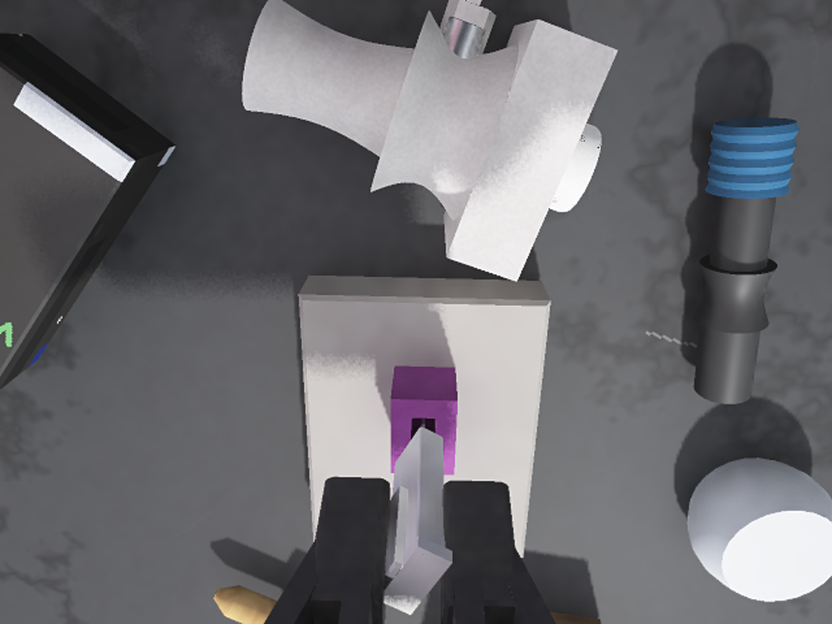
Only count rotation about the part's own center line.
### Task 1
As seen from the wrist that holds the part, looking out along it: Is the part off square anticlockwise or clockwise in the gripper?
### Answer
clockwise

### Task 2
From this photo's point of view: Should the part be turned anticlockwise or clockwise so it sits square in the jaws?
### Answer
anticlockwise

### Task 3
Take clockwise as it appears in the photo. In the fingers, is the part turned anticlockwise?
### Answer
no

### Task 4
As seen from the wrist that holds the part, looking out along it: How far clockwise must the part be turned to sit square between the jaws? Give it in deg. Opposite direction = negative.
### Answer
-29
